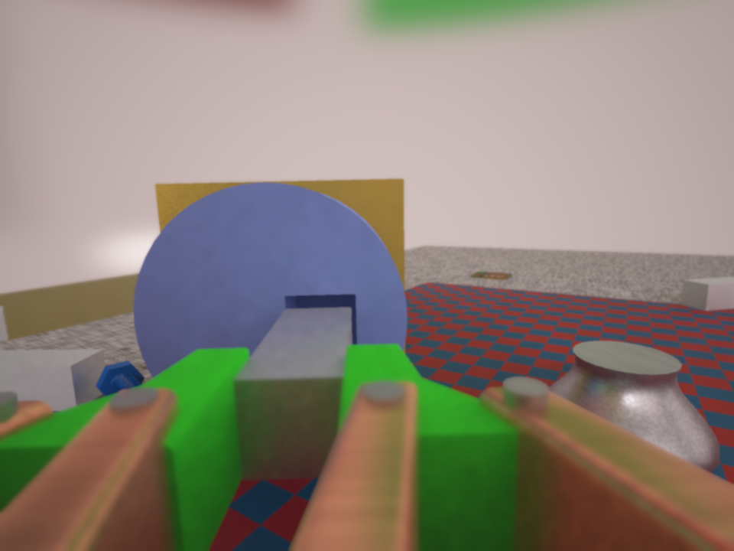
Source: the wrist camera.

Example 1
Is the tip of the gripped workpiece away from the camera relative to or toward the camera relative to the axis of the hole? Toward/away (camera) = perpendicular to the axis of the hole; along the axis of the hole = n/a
Away
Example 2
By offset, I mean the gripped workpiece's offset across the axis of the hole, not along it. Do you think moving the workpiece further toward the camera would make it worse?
No
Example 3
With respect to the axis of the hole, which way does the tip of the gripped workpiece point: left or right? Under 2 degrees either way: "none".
none
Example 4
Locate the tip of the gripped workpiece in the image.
(319, 339)
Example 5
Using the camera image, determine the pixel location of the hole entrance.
(321, 329)
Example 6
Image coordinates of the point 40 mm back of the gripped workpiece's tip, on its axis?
(293, 423)
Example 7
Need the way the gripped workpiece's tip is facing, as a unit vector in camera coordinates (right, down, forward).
[-0.02, -0.17, 0.99]
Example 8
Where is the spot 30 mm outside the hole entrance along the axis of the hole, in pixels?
(306, 376)
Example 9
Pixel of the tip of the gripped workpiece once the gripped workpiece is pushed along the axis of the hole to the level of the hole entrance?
(321, 332)
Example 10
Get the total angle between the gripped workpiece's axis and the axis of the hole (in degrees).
0 degrees
